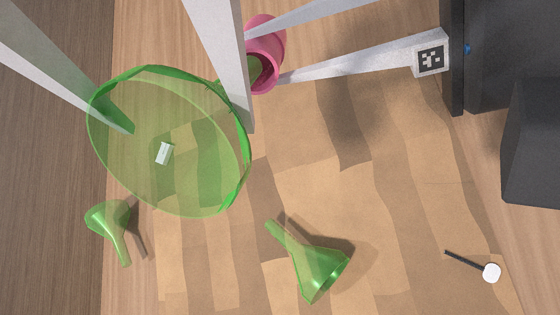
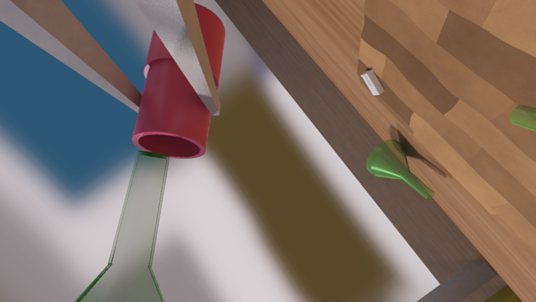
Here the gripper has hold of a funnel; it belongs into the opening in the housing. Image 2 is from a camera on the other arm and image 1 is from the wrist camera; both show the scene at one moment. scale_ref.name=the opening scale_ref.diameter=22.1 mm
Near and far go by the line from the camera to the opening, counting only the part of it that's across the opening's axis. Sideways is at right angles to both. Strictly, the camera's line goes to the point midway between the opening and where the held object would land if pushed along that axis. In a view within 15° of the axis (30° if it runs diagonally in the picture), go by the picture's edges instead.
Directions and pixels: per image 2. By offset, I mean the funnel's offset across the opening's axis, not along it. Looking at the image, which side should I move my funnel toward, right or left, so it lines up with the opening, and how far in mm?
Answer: Right, 5 mm
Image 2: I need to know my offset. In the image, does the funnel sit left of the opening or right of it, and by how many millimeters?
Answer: Left of it, 5 mm
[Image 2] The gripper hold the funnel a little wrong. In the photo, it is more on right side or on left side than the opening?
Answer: Left side
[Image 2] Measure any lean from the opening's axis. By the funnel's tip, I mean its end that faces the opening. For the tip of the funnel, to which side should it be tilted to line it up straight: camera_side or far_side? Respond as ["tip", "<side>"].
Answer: ["tip", "far_side"]
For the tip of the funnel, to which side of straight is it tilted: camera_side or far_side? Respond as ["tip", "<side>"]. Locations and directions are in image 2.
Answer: ["tip", "camera_side"]
